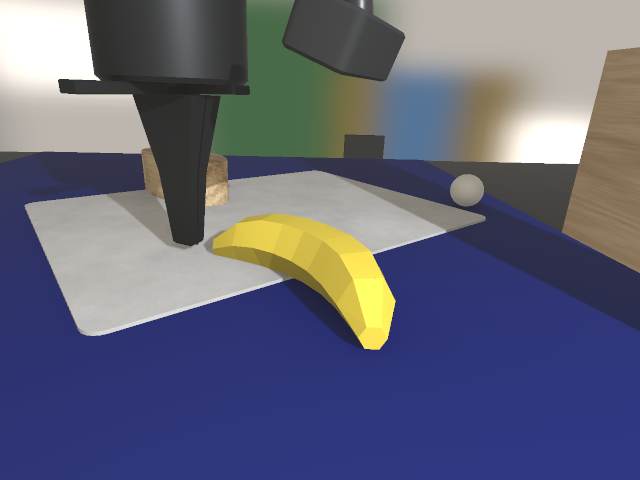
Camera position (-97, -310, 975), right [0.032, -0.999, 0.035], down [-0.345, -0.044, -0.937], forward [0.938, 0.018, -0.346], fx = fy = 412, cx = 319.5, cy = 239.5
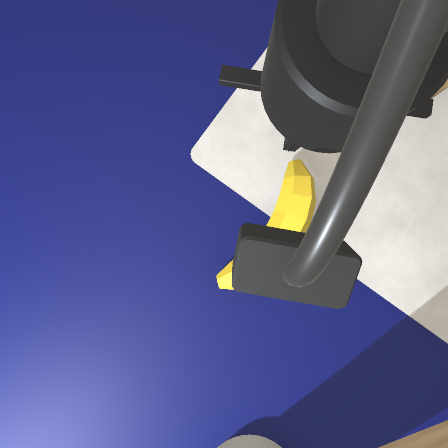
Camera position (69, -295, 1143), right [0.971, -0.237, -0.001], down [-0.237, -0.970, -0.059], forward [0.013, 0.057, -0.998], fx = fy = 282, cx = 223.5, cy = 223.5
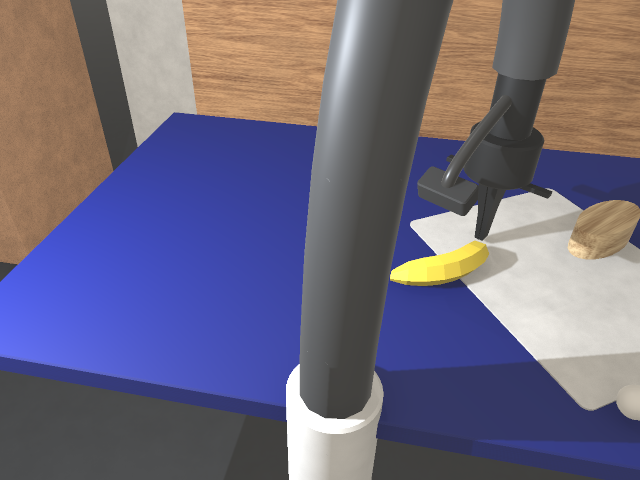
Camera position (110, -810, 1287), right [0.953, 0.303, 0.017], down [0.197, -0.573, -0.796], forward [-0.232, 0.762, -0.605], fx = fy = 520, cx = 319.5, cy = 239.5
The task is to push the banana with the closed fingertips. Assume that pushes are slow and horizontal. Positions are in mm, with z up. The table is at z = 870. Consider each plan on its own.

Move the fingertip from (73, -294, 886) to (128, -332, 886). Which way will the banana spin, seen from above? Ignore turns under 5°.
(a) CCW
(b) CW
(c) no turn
a

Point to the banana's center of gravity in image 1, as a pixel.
(307, 258)

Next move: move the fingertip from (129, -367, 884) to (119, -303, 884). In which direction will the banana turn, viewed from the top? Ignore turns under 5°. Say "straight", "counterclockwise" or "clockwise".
straight
